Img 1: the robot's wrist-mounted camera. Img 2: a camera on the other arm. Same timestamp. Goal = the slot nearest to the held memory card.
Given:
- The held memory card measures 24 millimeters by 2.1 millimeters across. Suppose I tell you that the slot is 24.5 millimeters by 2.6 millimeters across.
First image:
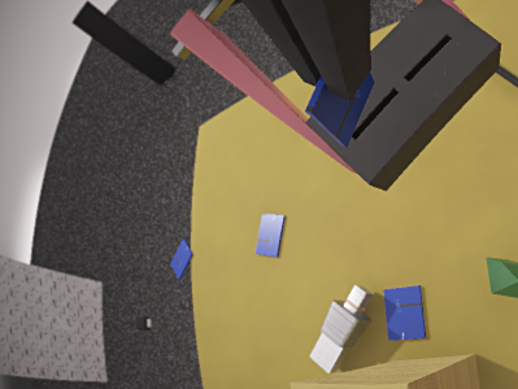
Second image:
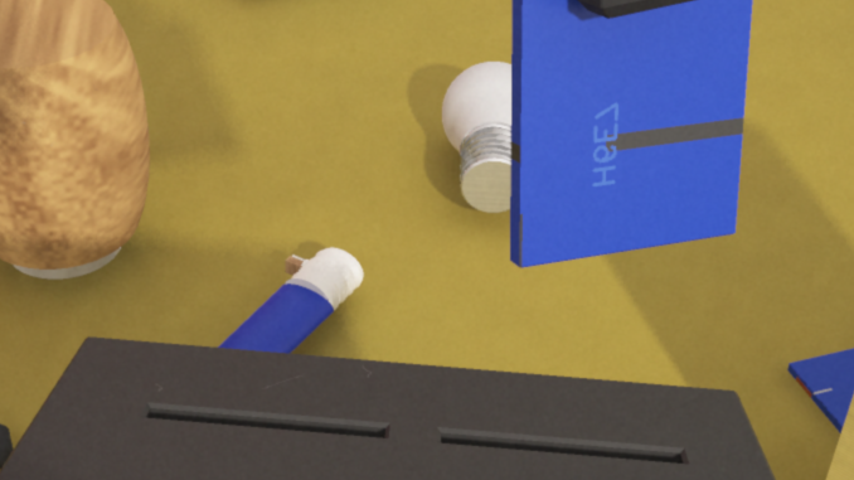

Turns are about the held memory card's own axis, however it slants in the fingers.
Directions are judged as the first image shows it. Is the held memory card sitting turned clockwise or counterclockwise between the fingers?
counterclockwise

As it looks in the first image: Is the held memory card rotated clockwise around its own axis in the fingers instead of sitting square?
no

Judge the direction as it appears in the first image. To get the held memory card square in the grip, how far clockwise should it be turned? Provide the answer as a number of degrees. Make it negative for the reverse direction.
6

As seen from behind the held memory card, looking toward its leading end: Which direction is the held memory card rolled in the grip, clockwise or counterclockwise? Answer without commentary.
counterclockwise
